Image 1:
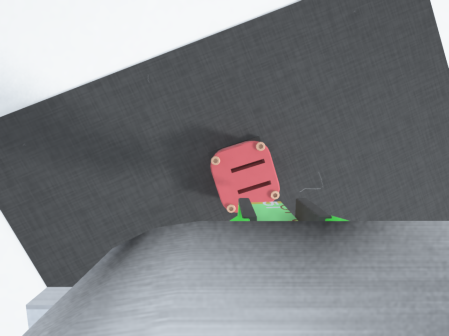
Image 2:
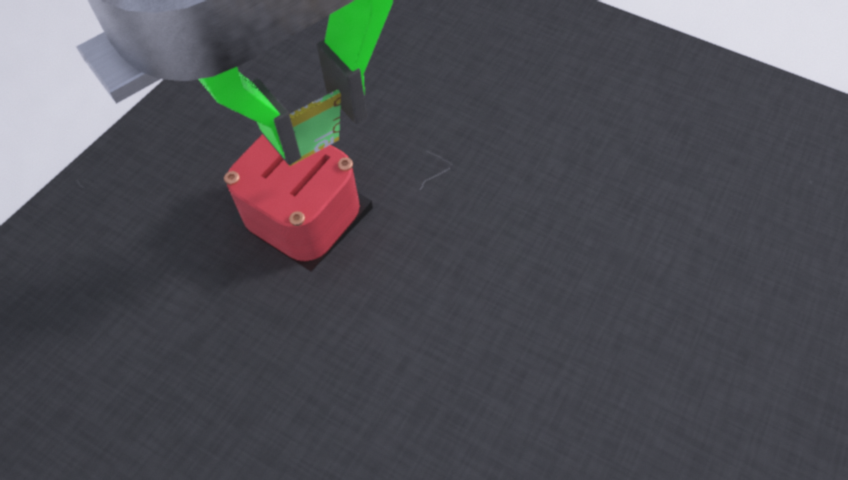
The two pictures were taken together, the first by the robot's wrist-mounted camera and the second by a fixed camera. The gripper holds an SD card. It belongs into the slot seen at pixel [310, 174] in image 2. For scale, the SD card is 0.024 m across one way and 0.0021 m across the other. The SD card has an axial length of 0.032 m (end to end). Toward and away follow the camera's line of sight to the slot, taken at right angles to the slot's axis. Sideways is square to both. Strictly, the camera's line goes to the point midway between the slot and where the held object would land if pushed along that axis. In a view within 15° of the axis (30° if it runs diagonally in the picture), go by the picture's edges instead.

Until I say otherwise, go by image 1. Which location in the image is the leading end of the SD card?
[261, 203]
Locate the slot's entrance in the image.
[254, 187]
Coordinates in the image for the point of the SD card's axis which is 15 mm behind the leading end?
[269, 214]
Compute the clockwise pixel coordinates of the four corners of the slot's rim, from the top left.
[237, 190], [270, 180], [271, 184], [238, 194]
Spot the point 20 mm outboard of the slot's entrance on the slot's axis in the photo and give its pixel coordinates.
[258, 194]
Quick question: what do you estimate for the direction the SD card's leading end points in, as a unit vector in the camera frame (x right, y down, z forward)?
[-0.10, -0.24, 0.97]
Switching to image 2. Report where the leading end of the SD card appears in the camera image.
[313, 151]
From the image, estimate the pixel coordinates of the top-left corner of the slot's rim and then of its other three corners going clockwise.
[325, 153], [330, 156], [294, 196], [289, 193]
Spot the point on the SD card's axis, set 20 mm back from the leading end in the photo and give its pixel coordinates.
[313, 123]
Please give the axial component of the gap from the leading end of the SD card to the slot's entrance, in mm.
22.0
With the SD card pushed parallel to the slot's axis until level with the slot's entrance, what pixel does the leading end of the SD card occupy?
[320, 181]
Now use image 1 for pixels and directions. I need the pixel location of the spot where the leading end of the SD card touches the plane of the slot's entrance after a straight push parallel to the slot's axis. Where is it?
[256, 194]
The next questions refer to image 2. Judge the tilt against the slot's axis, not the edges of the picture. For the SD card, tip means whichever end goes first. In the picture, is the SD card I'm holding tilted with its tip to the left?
Yes
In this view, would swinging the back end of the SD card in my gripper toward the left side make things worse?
No
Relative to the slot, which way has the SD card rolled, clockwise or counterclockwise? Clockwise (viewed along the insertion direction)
clockwise
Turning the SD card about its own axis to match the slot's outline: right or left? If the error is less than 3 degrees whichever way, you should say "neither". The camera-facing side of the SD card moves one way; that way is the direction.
right
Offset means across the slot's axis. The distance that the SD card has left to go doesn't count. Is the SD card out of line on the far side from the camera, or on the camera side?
On the camera side, 4.5 mm.
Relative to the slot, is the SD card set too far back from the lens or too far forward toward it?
Too far forward toward the lens, 4.5 mm.
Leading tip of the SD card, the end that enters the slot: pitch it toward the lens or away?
Toward the lens
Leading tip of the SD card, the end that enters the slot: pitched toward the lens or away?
Away
